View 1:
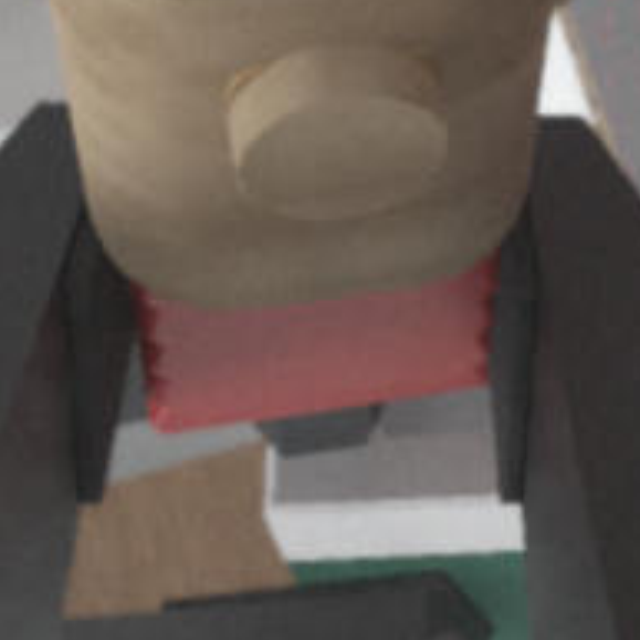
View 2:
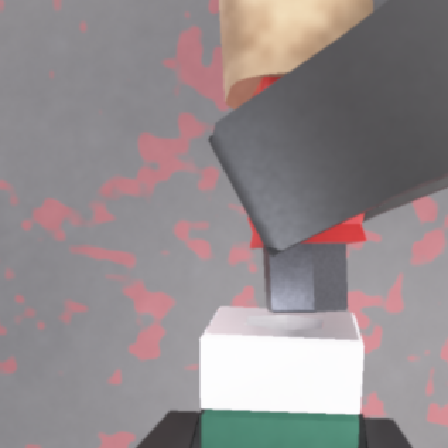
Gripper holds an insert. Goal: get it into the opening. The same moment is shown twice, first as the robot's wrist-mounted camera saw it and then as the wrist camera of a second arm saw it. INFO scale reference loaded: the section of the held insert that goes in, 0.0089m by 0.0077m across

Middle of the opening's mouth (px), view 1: [430, 363]
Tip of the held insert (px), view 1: [314, 390]
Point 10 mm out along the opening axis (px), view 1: [414, 280]
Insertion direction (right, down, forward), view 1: [0.01, 0.50, 0.87]
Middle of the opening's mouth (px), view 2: [285, 322]
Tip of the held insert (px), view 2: [306, 311]
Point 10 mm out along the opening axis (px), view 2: [287, 228]
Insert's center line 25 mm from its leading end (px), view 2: [295, 45]
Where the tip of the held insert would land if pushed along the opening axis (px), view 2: [306, 333]
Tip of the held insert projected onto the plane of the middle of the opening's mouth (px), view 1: [319, 407]
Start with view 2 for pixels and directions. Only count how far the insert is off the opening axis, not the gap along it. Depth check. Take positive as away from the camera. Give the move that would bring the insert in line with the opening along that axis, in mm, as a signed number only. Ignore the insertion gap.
+6.0
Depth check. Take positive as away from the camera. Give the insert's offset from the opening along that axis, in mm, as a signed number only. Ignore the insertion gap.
-6.0
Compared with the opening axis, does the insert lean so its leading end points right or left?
Right
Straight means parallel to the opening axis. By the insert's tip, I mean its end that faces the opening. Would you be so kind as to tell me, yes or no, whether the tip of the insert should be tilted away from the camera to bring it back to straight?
Yes
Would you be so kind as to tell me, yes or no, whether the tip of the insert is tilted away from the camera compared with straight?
No
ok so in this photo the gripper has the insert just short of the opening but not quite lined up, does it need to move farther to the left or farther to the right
farther to the left
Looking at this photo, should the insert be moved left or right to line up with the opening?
It should be moved left.
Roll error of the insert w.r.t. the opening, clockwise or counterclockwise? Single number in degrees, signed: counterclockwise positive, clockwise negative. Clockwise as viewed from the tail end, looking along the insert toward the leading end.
10
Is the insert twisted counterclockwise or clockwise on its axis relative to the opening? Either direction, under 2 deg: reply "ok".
Counterclockwise
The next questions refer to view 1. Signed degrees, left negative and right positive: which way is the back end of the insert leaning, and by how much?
+8°
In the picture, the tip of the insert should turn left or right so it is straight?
right
